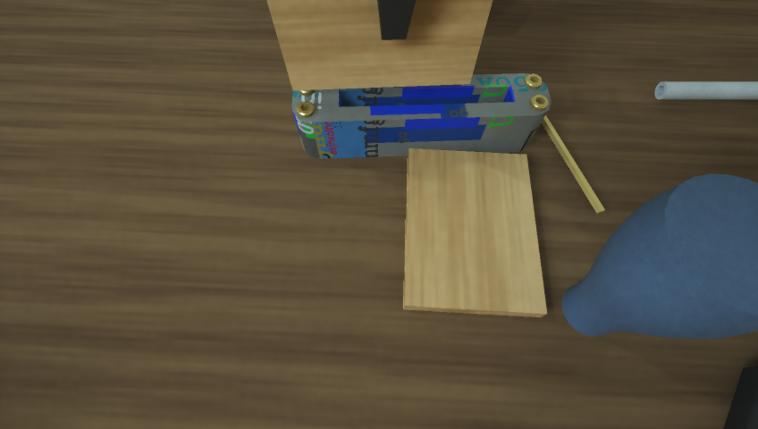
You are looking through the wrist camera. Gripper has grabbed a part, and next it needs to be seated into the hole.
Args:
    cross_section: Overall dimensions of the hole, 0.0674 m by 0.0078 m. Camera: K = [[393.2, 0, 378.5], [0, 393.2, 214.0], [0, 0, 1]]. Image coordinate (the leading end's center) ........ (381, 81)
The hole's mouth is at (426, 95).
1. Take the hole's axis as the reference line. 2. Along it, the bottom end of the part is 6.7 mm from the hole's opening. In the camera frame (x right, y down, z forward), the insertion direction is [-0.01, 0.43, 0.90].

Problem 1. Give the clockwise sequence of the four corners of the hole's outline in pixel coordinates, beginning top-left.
(340, 90), (509, 85), (513, 100), (340, 105)

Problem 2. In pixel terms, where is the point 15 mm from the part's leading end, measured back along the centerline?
(381, 48)

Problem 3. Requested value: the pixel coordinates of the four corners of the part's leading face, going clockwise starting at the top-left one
(293, 78), (467, 71), (469, 84), (292, 91)

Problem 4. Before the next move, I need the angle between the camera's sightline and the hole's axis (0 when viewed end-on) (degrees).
43

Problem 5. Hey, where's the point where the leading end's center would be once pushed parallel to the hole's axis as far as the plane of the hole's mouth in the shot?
(380, 94)

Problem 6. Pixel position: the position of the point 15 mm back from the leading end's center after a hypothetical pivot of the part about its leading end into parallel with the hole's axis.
(381, 48)

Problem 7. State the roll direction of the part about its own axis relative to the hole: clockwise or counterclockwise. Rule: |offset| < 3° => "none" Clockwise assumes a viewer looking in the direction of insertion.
none

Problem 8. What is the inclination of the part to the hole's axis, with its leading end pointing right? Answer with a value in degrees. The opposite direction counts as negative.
1

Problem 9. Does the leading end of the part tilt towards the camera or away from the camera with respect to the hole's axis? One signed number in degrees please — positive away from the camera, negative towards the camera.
0

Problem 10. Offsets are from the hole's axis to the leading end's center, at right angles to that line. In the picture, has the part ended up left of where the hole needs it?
Yes

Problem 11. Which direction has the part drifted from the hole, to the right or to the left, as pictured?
It has drifted to the left.
